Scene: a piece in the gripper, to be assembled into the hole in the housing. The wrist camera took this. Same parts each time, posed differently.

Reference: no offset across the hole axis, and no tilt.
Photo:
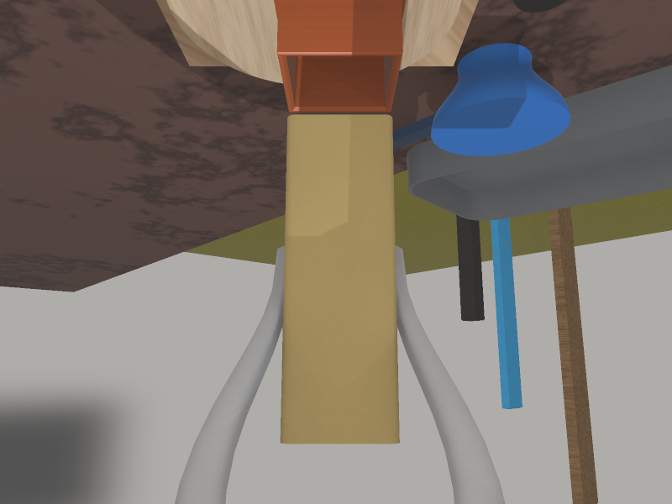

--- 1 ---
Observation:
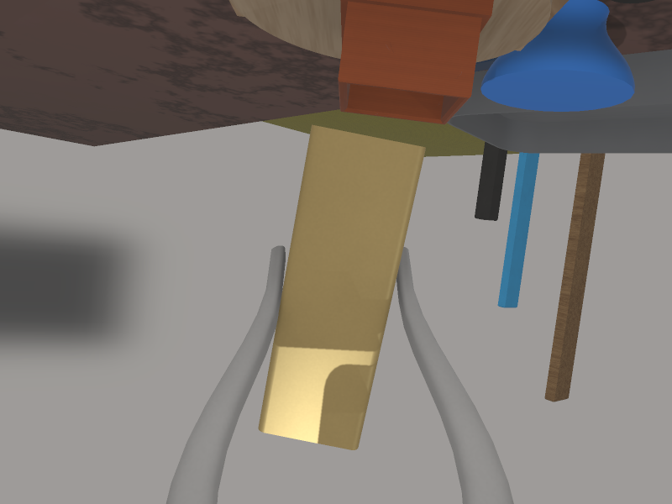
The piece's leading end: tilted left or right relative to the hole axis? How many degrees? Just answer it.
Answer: right, 4°
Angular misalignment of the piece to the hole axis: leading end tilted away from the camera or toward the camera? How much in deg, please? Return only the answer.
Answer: toward, 10°
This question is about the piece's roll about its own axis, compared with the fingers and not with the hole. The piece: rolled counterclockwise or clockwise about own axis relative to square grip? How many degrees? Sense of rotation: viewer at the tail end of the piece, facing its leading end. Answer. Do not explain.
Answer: counterclockwise, 3°
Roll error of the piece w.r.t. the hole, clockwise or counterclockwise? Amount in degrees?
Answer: 0°

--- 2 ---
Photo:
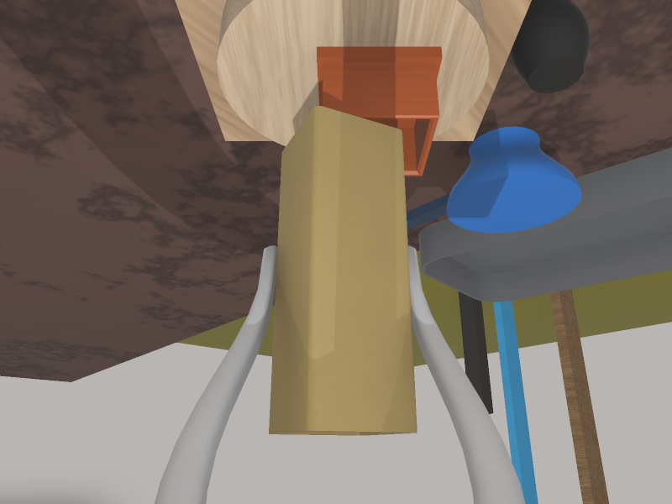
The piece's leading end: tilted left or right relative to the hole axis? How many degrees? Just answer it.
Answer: 0°
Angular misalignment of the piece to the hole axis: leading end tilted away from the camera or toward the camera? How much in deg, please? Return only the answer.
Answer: toward, 1°
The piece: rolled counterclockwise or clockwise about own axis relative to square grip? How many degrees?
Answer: clockwise, 26°
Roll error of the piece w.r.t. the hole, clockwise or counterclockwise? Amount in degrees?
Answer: clockwise, 26°

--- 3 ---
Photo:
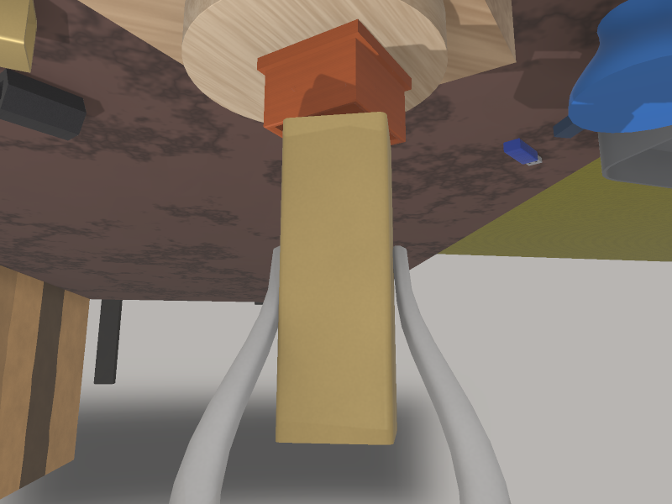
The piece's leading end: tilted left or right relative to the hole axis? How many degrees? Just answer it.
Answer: 0°
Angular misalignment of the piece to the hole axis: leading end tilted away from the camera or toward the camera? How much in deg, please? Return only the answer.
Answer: 0°
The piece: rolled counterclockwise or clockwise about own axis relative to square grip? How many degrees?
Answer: counterclockwise, 8°
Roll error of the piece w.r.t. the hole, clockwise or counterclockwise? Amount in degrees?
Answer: clockwise, 23°

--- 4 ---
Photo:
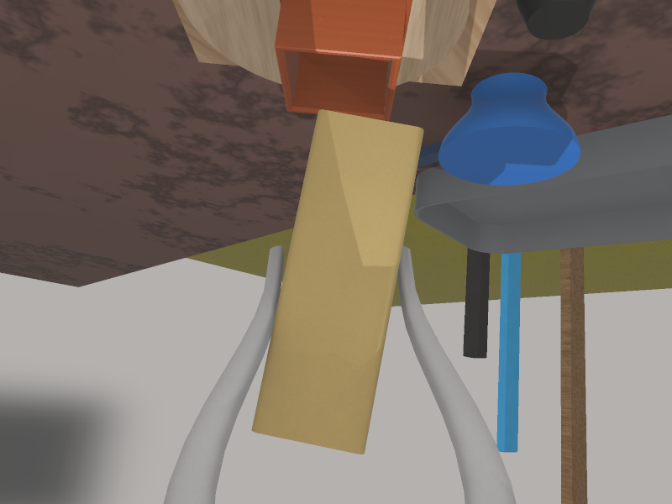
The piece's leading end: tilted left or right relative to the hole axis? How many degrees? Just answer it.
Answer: right, 5°
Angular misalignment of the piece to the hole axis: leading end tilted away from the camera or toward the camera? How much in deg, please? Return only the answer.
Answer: toward, 8°
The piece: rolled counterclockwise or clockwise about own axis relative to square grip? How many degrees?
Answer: counterclockwise, 1°
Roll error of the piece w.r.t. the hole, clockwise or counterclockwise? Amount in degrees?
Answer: 0°

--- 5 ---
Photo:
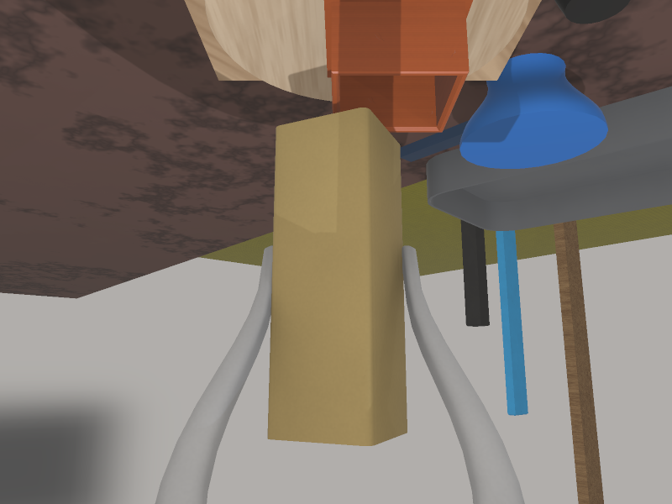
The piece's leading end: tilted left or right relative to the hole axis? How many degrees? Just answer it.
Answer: 0°
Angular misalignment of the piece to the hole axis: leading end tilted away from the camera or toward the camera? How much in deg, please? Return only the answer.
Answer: 0°
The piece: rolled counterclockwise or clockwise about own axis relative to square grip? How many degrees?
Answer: counterclockwise, 25°
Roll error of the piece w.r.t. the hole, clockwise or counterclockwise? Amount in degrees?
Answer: counterclockwise, 25°

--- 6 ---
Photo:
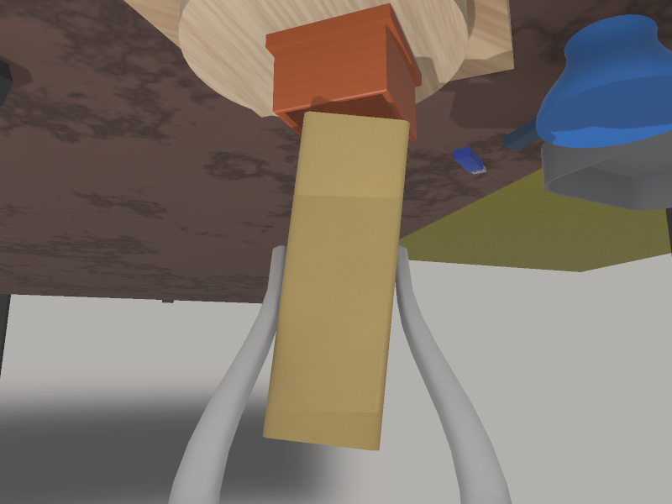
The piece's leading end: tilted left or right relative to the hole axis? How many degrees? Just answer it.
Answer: right, 6°
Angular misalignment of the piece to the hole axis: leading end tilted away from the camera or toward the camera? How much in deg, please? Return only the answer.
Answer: toward, 2°
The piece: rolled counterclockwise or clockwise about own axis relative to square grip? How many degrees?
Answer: counterclockwise, 1°
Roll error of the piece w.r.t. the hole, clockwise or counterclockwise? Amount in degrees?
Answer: clockwise, 20°
